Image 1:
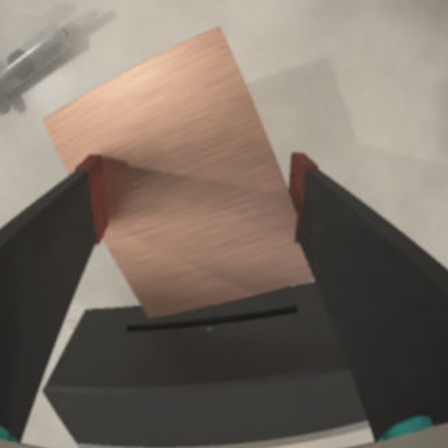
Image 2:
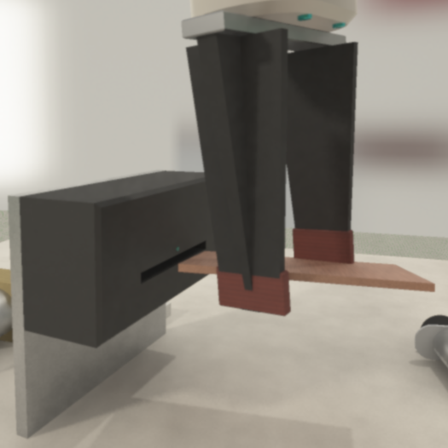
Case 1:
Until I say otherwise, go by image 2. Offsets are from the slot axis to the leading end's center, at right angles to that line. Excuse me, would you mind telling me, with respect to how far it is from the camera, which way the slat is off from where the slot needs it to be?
Too near the camera
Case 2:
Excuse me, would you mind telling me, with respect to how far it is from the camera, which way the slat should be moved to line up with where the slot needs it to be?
Farther from the camera
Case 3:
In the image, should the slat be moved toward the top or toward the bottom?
Bottom
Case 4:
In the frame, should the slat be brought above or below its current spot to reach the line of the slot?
Below
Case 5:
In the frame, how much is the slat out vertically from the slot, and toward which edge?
0.8 mm, toward the top edge
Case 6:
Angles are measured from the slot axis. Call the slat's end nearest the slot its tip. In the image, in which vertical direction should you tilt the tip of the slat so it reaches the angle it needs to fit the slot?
Up
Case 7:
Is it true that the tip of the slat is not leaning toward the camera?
No
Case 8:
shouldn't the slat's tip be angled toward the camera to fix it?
no
